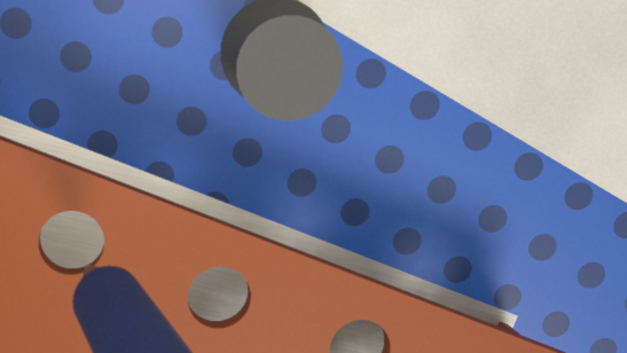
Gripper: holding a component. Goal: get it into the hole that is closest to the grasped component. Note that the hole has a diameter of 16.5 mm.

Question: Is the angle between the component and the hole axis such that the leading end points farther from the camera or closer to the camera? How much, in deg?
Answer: Farther, 3 degrees

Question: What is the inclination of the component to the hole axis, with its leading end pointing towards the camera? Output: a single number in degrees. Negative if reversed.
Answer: -3

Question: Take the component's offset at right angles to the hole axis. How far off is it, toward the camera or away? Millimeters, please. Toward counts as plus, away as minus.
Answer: -3.3 mm

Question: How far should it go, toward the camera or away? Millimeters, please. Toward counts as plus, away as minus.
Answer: +3.3 mm

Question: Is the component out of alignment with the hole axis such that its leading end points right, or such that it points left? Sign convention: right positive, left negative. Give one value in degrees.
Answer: -12
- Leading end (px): (87, 267)
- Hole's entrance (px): (71, 243)
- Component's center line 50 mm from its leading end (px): (133, 342)
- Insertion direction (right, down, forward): [-0.09, -0.12, 0.99]
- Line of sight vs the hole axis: 16 degrees
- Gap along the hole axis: 7.5 mm
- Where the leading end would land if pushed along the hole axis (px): (89, 258)
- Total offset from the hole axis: 6.0 mm
